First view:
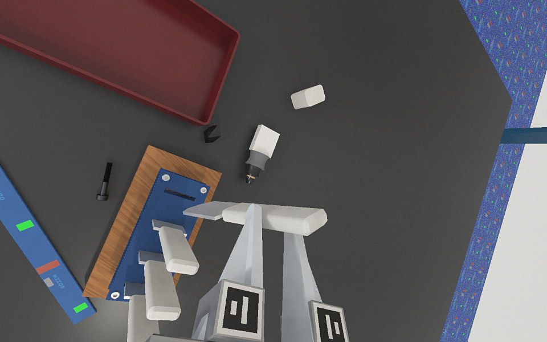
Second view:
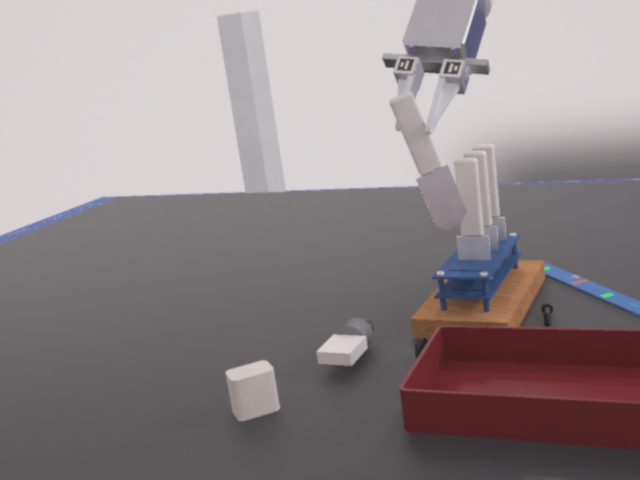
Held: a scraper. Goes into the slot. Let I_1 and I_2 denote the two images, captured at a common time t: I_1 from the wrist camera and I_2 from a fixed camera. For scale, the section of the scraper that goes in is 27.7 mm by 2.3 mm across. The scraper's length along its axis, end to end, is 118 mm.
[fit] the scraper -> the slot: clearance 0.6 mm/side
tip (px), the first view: [194, 206]
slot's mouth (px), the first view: [180, 195]
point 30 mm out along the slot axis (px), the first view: [186, 202]
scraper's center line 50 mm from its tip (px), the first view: [231, 211]
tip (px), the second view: [454, 226]
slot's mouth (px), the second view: [465, 270]
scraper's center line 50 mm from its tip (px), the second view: [432, 173]
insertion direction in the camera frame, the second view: [0.14, 0.96, 0.25]
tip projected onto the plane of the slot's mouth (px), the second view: [458, 270]
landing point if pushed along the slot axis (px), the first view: [186, 197]
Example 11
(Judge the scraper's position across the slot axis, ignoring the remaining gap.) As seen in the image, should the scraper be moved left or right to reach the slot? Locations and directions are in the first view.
Left
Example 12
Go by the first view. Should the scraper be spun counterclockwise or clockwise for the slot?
Clockwise
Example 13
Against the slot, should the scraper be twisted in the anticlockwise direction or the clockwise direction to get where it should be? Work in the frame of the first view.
clockwise
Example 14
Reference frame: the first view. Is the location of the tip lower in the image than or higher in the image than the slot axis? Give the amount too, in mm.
lower, 3 mm
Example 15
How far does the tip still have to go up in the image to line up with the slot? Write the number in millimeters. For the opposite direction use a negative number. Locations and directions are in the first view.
3
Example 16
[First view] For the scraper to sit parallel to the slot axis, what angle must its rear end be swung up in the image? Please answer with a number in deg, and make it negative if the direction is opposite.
-8
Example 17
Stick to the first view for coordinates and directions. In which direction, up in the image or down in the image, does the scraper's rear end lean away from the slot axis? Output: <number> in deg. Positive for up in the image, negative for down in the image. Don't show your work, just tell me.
8
